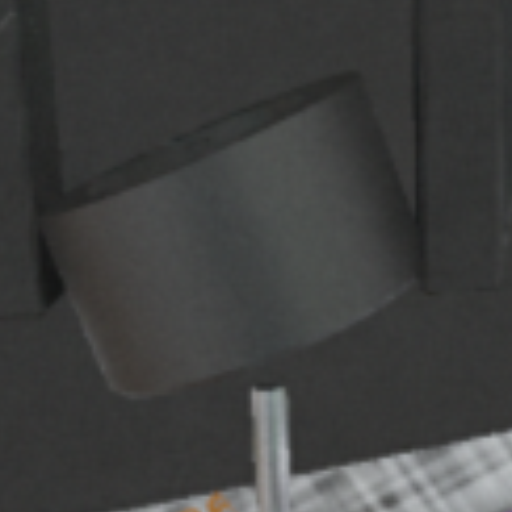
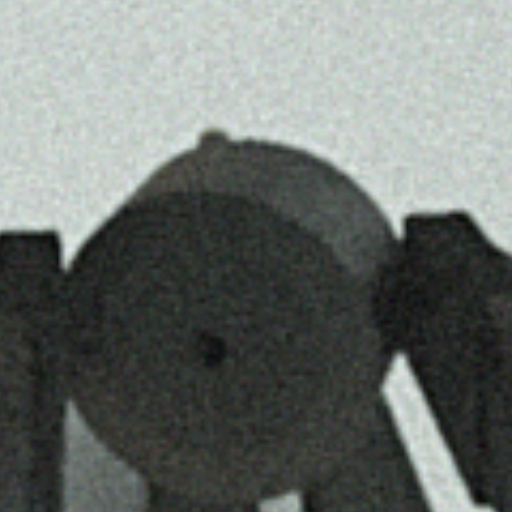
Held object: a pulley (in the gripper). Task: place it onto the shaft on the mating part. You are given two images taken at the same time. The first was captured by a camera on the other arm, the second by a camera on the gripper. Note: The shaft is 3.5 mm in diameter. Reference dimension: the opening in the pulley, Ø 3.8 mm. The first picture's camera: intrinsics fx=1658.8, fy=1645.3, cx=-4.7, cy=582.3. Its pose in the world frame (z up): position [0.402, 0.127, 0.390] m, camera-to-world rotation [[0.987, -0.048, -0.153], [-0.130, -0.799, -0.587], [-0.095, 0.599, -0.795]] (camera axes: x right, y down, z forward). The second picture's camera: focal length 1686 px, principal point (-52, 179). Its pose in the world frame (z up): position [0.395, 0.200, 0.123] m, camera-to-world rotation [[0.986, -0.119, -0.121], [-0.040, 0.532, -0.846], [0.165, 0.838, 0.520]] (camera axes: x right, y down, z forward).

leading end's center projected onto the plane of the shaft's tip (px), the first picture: (269, 379)
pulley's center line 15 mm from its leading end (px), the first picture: (211, 190)
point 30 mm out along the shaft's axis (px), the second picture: (280, 394)
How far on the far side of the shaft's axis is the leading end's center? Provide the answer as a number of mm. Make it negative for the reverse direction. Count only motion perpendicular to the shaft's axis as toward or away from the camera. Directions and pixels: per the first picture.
3
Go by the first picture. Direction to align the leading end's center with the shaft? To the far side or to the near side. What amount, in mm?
near side, 3 mm
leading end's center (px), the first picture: (266, 326)
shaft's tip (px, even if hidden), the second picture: (254, 293)
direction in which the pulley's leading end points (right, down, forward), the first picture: [0.41, 0.87, 0.27]
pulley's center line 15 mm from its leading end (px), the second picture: (222, 332)
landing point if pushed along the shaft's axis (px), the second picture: (252, 266)
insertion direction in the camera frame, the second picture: [0.09, -0.27, 0.96]
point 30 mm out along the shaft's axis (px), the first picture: (255, 82)
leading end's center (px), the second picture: (256, 282)
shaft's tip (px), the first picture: (268, 386)
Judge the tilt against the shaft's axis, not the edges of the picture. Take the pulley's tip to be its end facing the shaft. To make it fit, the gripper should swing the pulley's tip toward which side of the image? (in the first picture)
Left
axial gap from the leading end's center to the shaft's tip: 6 mm
